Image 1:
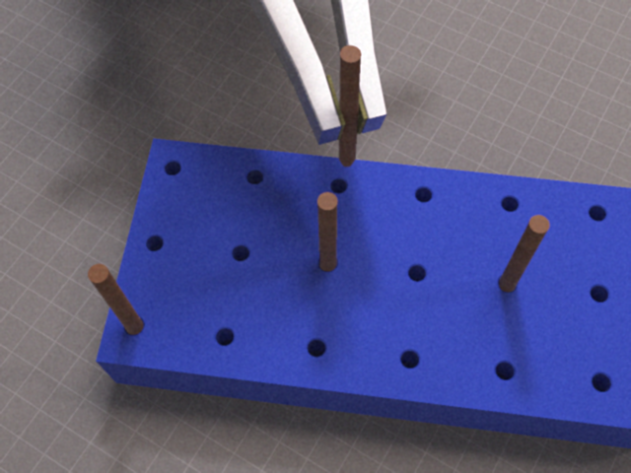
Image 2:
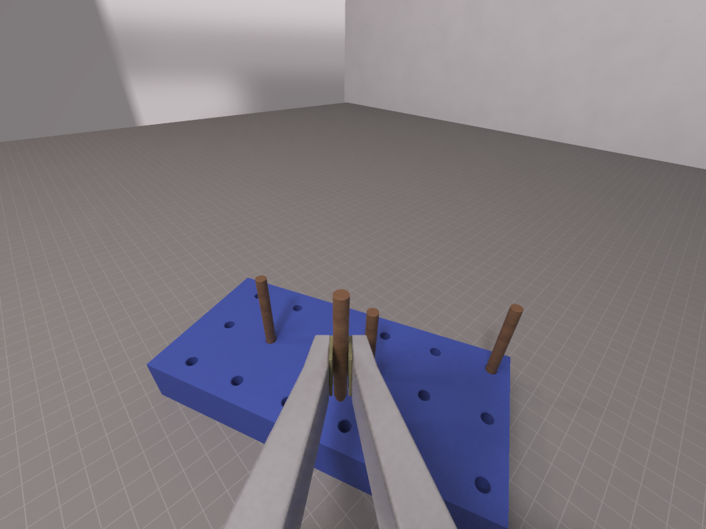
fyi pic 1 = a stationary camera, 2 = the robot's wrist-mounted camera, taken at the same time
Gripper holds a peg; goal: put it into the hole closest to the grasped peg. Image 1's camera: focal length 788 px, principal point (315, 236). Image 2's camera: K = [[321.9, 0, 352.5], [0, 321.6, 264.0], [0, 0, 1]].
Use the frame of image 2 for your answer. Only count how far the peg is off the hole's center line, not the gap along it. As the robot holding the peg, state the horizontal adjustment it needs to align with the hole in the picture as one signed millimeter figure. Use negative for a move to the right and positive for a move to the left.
-1.9 mm

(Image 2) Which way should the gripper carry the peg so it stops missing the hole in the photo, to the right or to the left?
It should carry it to the right.

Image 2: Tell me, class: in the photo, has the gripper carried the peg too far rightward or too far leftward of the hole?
It has carried it too far leftward.

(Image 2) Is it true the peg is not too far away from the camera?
No

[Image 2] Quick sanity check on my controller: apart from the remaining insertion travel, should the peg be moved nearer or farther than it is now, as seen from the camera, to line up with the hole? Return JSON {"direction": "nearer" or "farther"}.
{"direction": "nearer"}
